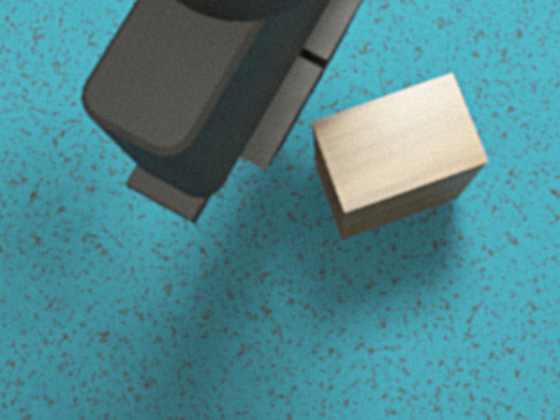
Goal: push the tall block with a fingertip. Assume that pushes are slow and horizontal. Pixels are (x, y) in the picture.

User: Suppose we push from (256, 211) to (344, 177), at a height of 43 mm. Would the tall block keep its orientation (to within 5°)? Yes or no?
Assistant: Yes
